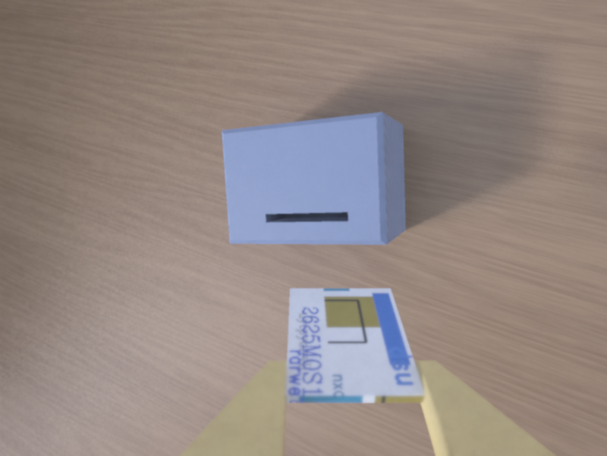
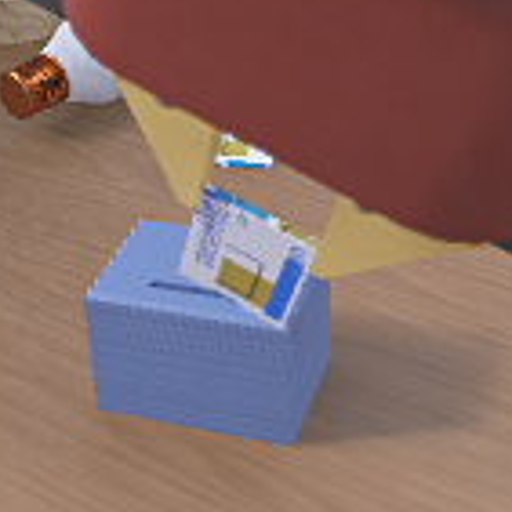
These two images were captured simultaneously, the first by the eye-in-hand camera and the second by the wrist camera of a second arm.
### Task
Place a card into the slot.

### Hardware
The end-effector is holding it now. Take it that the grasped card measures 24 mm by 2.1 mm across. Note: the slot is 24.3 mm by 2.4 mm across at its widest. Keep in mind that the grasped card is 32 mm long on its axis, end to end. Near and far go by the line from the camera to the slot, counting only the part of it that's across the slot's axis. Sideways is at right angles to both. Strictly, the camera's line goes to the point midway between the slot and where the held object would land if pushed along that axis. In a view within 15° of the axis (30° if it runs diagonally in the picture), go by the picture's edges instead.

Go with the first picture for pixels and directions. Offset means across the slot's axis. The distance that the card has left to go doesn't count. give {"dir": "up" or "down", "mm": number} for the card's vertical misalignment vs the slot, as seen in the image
{"dir": "down", "mm": 20.8}
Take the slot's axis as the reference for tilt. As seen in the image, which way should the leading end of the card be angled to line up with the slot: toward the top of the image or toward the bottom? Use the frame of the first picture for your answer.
bottom
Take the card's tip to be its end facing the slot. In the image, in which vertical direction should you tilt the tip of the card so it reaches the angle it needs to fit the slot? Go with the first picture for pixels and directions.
Down
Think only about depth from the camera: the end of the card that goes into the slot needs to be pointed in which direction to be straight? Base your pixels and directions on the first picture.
Toward the camera
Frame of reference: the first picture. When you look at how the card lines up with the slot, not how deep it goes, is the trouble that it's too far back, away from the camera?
No
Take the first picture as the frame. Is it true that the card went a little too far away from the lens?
No
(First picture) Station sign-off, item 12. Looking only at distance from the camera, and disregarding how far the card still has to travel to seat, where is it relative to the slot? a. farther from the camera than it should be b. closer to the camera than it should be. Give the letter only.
b
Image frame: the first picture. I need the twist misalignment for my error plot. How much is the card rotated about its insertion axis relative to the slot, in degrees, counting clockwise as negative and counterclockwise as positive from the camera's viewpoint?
-7°
